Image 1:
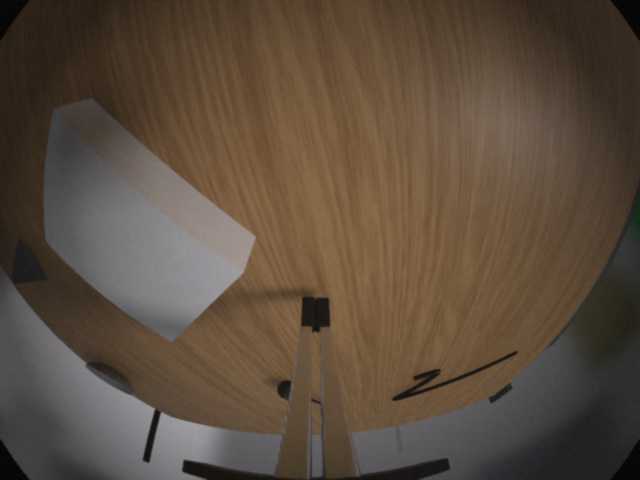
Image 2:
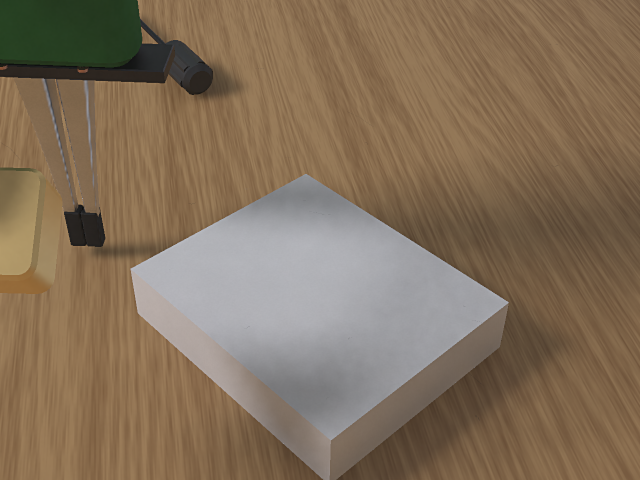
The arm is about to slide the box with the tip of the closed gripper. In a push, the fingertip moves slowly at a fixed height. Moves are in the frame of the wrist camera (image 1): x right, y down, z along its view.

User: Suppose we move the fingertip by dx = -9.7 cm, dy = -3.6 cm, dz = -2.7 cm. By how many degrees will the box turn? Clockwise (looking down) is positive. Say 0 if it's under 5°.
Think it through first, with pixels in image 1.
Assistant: The push goes from (315, 300) to (150, 242).
In image 1, it goes mostly left.
The center of mass is at (120, 239). Projected to the push's height, it's at (126, 233).
The push's line passes through the center of mass.
Pushing left, through the center of mass, slides it with almost no turn.
Answer: 0

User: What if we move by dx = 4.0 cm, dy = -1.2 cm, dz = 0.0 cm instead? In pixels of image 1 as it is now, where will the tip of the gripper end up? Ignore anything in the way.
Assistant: (381, 280)
